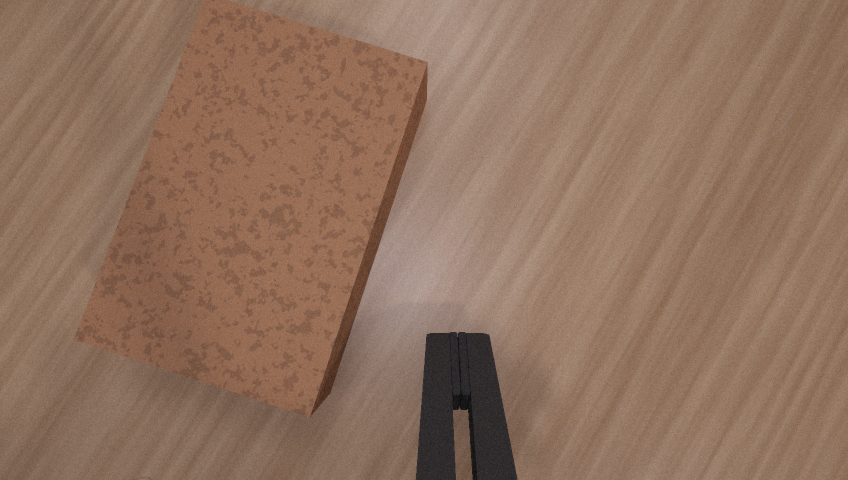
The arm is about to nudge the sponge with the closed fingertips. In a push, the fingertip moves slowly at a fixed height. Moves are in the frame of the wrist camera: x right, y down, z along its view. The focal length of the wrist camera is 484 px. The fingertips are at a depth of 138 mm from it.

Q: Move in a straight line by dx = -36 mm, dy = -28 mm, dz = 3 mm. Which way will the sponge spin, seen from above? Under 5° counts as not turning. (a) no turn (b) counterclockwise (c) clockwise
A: a
